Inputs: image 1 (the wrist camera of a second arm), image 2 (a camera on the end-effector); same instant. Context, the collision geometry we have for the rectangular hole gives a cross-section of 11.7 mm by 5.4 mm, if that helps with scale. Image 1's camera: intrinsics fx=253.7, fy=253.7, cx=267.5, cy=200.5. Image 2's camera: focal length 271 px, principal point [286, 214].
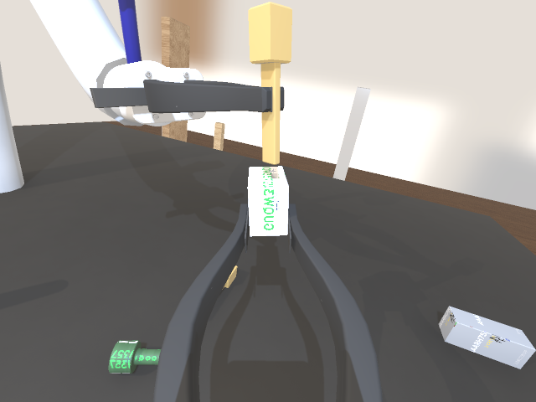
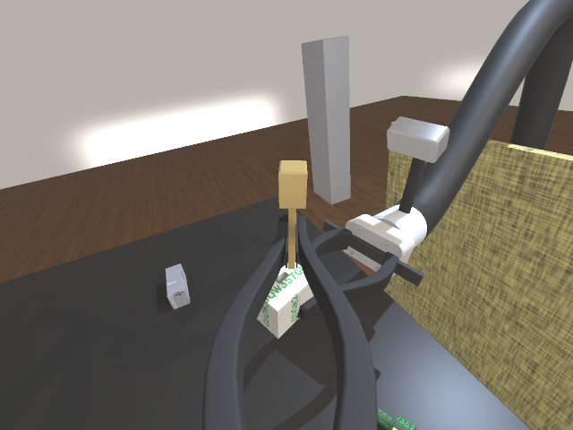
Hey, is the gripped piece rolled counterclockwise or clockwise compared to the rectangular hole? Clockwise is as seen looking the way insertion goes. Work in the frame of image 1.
counterclockwise
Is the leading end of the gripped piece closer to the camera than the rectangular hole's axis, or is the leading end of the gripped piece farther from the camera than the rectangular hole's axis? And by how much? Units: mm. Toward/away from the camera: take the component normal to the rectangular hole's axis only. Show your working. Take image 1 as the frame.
Image 1: tip at [270, 163], rectangular hole at [275, 176]
Image 2: tip at [291, 264], rectangular hole at [281, 277]
Let g be the gap along the axis, d the offset away from image 1's camera, and s the offset to the right in image 1
s ≈ -2.8 mm
In image 1 it looks 8.2 mm out along the axis: 0.95 g + 0.32 d = 8.2
In image 2 it looks 7.4 mm across the axis (right is positive): -0.75 d - 0.66 s = 7.4
Solving: g = 11.1 mm, d = -7.4 mm
Final answer: closer, 7.4 mm
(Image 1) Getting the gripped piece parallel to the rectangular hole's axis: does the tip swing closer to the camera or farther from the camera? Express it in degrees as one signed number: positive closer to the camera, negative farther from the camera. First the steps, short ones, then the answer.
If it were straight, the gripped piece would be seen about 74° from end-on
It's seen about 74° from end-on
Its tail end leans 74 - 74 = 0°
Final answer: 0
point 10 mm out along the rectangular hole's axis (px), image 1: [275, 161]
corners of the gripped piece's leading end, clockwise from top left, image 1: [263, 162], [267, 161], [278, 163], [274, 165]
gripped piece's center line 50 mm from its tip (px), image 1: [270, 74]
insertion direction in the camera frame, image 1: [0.01, 0.91, 0.41]
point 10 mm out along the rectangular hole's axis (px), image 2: [281, 268]
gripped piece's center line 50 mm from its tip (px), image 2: [292, 208]
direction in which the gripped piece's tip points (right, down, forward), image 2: [0.00, 0.80, 0.60]
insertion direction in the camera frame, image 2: [0.00, 0.80, 0.60]
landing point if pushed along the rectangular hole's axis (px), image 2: [291, 274]
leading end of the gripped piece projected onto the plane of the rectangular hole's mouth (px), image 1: [271, 179]
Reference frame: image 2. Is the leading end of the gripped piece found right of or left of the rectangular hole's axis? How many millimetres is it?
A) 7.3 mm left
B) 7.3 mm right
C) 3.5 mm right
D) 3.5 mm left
B
